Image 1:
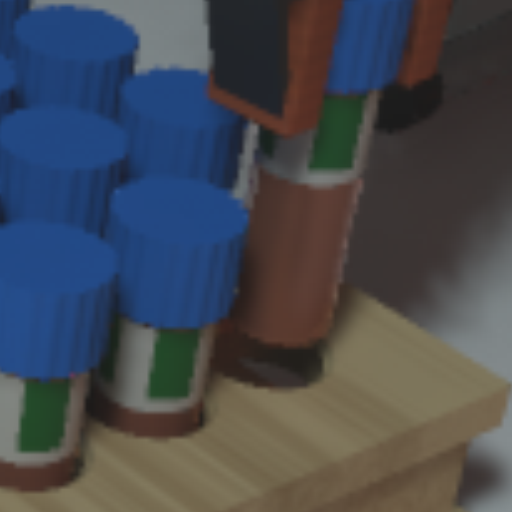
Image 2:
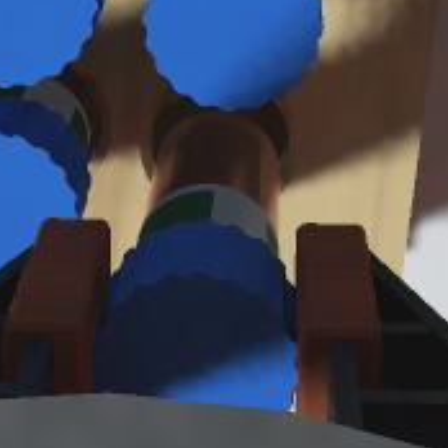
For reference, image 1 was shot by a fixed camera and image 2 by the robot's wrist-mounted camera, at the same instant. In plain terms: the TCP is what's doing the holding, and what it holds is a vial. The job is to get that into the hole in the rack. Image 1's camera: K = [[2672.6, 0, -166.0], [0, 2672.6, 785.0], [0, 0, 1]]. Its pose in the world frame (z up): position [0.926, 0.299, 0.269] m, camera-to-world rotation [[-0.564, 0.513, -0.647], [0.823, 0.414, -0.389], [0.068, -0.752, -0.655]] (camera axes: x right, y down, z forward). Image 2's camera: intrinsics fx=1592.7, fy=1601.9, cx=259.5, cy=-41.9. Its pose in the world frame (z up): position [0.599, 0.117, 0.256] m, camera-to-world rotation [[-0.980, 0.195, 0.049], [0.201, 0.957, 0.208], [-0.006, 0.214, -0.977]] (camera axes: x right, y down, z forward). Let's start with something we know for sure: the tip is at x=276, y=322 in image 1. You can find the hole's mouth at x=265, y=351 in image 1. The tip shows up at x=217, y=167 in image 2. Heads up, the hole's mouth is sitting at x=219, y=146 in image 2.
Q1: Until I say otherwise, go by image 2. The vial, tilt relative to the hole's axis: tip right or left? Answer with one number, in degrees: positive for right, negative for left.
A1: 0
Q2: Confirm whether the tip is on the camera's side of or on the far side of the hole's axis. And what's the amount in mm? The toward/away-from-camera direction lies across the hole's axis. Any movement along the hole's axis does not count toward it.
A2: 0.9 mm to the far side
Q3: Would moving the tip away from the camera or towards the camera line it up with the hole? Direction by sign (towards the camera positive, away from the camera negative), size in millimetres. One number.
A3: 0.9
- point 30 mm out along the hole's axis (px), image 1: x=304, y=158
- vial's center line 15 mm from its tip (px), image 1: x=295, y=227
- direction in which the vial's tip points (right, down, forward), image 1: [-0.06, 0.75, 0.66]
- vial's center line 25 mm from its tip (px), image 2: x=208, y=250
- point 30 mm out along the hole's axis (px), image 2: x=210, y=242
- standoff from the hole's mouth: 5.2 mm
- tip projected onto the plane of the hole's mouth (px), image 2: x=218, y=152
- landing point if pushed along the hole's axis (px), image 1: x=270, y=354
